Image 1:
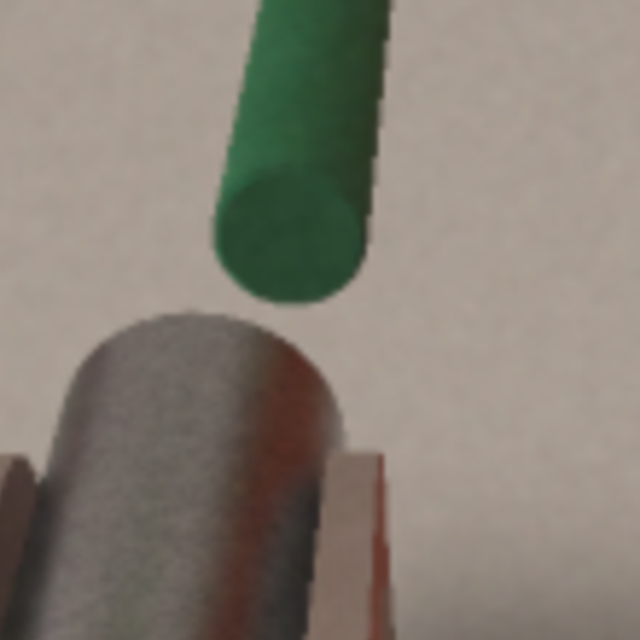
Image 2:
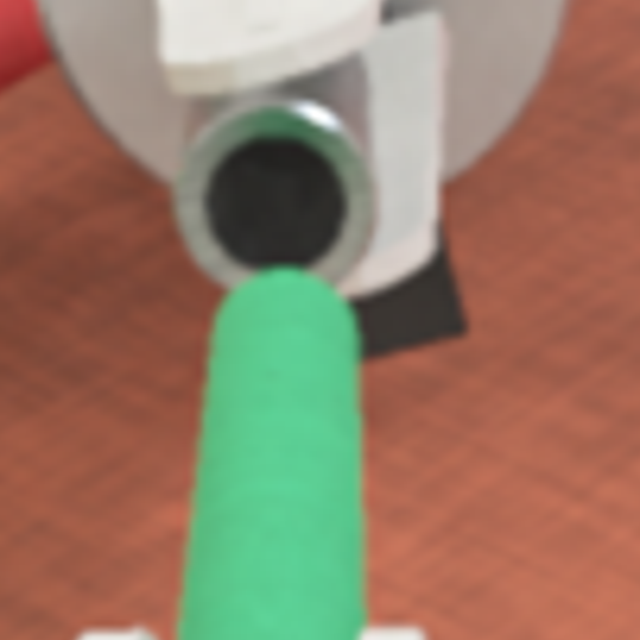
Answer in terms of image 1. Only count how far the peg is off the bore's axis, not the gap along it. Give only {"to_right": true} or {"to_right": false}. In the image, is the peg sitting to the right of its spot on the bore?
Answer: {"to_right": true}
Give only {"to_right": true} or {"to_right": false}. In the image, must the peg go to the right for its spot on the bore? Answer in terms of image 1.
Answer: {"to_right": false}
